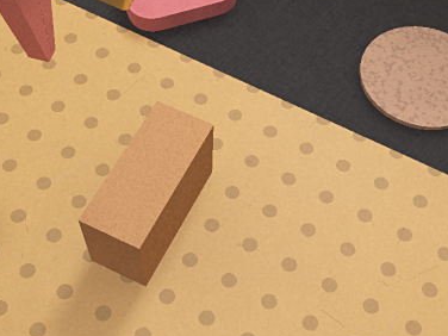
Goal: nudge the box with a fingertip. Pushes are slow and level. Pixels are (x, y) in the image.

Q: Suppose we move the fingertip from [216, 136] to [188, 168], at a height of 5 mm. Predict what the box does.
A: It slides along with almost no turn.
